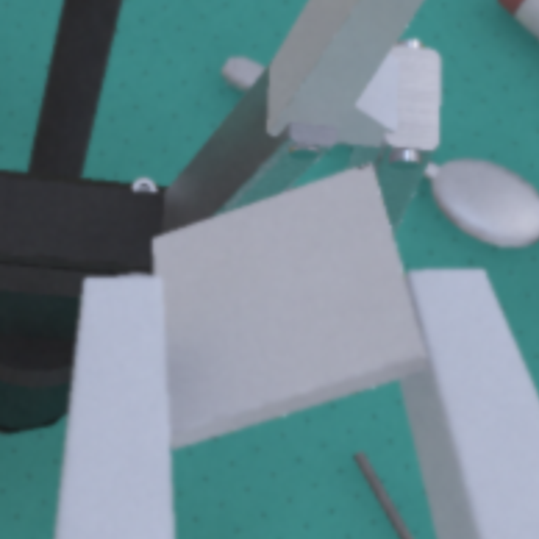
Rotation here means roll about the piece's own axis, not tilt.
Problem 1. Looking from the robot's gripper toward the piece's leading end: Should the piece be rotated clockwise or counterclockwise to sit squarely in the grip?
Clockwise
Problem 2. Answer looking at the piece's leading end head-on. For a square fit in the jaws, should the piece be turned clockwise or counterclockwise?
Counterclockwise
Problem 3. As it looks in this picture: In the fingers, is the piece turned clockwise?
No
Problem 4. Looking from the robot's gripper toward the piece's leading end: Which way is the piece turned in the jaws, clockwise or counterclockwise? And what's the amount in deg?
Counterclockwise, 21°
